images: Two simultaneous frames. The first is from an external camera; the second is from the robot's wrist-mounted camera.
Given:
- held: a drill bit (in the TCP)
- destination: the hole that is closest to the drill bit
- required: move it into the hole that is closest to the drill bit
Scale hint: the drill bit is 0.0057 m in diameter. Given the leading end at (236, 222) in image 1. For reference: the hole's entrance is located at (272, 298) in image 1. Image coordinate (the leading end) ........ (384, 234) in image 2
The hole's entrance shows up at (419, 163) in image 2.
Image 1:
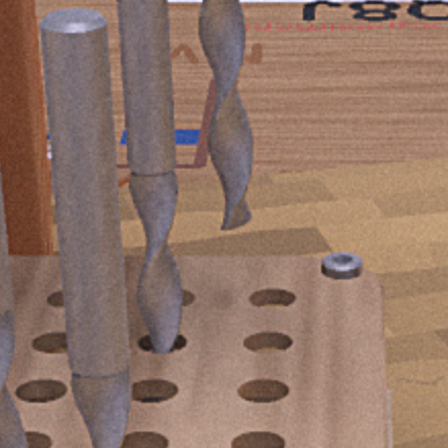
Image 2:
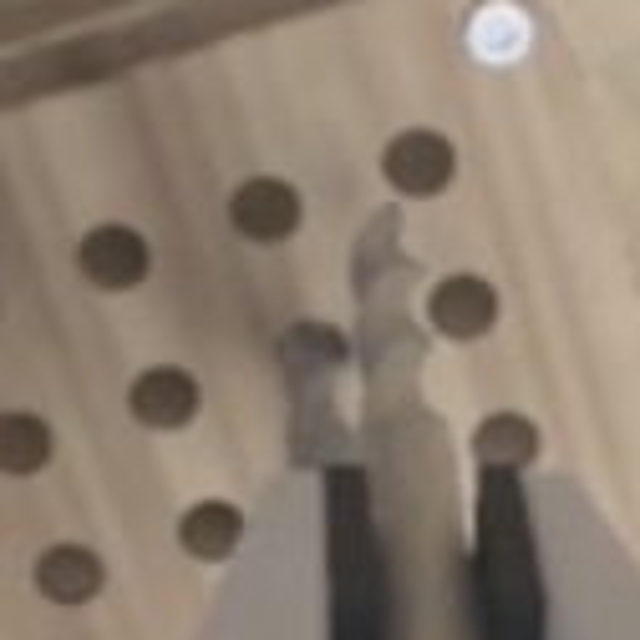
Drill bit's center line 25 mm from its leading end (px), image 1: (221, 26)
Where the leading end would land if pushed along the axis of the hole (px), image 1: (239, 302)
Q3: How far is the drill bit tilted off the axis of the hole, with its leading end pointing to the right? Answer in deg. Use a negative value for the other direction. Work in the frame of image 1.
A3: 2.2
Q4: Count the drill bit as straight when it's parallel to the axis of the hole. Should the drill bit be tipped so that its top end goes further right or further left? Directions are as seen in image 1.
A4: right
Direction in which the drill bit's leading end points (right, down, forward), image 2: [0.00, -0.40, 0.92]
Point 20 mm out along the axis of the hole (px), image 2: (442, 238)
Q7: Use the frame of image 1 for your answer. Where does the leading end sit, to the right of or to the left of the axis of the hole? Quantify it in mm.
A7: Left, 4.2 mm
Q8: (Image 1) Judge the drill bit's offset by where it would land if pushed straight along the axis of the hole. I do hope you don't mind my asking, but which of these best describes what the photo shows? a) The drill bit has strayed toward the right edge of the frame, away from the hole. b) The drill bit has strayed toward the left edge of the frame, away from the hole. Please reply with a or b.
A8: b
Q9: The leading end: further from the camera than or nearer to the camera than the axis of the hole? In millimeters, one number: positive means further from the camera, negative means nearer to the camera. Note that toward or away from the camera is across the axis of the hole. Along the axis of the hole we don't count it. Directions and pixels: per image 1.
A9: -1.1
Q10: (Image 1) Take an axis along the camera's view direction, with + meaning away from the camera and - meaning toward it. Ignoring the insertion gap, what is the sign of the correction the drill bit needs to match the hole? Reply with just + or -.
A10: +
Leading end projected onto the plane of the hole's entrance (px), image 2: (374, 194)
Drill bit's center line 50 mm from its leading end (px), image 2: (414, 515)
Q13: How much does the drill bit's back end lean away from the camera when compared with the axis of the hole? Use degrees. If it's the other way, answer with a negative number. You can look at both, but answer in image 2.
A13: 0.5
